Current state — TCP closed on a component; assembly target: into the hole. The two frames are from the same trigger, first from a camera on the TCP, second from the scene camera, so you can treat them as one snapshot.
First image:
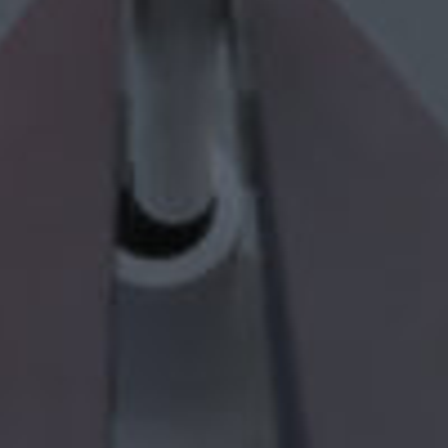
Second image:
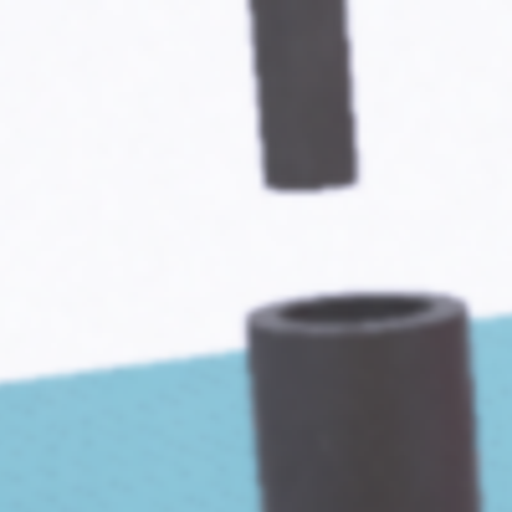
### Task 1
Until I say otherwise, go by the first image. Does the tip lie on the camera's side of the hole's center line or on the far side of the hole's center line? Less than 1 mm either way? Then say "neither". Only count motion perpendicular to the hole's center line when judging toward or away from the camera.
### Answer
camera's side

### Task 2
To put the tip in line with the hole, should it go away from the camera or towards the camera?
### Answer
away

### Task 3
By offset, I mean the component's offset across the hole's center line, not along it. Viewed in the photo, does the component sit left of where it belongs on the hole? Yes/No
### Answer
No
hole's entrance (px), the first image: [156, 202]
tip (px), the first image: [173, 185]
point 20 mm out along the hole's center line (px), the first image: [156, 121]
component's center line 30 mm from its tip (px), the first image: [177, 46]
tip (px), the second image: [311, 185]
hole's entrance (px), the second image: [356, 309]
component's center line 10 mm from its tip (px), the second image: [301, 57]
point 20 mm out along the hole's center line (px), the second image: [335, 57]
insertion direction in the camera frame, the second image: [0.04, 0.92, 0.38]
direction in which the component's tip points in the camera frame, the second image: [0.03, 0.92, 0.39]
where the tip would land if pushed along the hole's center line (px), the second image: [322, 314]
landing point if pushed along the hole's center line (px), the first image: [172, 225]
